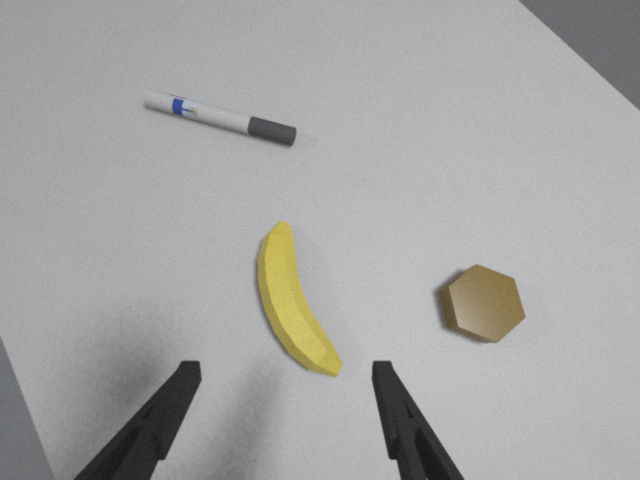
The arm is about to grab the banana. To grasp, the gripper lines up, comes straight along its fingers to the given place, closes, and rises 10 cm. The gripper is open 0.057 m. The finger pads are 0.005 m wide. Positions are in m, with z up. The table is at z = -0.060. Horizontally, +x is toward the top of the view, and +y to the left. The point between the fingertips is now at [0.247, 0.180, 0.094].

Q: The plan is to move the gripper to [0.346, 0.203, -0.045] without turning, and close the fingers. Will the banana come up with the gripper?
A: No

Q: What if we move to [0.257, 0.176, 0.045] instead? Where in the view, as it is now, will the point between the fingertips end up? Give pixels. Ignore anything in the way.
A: [305, 342]

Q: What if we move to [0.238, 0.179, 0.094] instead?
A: [290, 400]
